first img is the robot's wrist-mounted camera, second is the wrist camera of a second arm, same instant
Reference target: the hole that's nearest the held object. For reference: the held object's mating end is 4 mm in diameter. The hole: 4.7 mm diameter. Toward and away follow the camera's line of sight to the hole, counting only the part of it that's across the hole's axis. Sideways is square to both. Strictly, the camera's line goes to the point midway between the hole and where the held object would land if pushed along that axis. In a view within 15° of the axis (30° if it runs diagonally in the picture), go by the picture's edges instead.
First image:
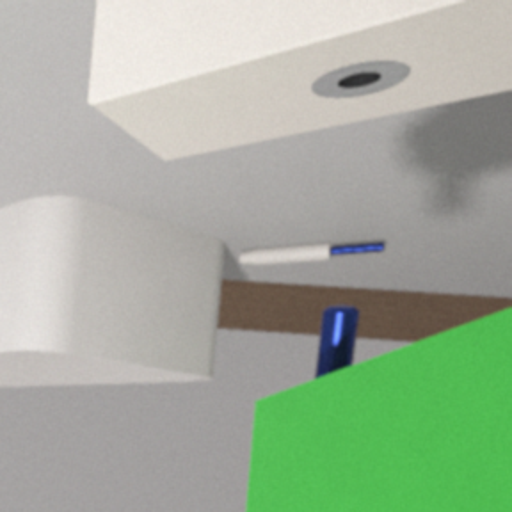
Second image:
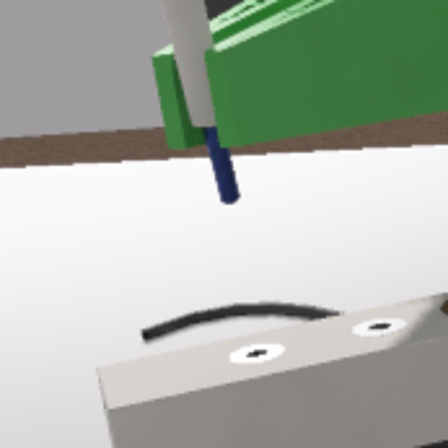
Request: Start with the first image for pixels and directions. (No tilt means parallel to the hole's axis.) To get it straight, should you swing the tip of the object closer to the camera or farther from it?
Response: farther

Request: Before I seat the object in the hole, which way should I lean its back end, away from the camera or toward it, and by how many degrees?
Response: Toward the camera, by 18 degrees.

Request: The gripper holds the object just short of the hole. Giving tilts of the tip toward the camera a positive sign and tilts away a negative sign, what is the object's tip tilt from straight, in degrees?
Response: +18°
